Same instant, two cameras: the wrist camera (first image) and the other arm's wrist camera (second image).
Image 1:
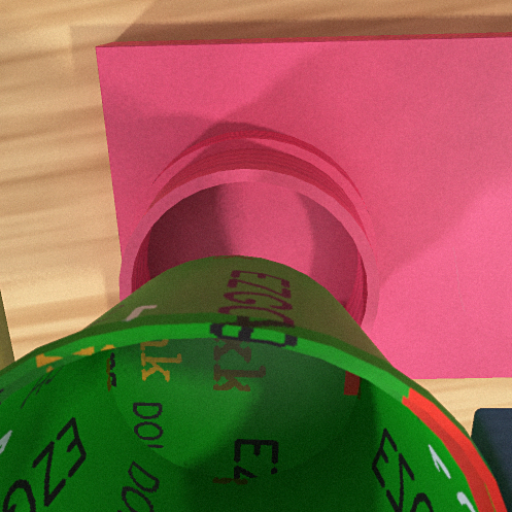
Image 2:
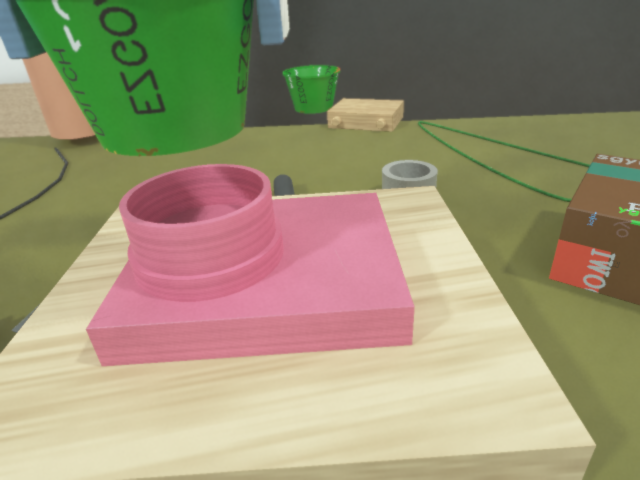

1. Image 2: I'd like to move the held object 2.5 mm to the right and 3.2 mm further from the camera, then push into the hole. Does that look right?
Yes. It's already straight, so go ahead.
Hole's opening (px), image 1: (249, 296)
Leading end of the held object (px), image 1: (235, 375)
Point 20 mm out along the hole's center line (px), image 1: (243, 348)
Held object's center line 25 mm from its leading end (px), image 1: (222, 483)
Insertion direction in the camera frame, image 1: [0.00, -0.38, 0.93]
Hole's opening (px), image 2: (196, 191)
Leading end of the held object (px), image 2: (175, 131)
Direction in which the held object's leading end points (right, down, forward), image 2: [0.05, 0.86, 0.51]
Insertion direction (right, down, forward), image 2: [0.05, 0.86, 0.51]
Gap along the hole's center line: 22.0 mm
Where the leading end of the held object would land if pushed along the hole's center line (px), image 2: (190, 196)
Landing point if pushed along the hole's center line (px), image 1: (242, 313)
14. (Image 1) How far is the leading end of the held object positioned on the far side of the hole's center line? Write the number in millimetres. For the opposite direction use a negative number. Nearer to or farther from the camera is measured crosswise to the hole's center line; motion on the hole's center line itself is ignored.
3.9
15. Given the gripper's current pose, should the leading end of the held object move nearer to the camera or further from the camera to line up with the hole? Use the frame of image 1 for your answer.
Nearer
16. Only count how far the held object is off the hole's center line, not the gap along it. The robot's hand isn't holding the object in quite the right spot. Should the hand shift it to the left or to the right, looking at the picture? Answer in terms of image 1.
It should shift it to the right.
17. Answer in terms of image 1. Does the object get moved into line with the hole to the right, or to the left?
right
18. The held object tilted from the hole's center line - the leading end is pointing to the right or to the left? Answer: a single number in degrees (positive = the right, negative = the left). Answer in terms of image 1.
0
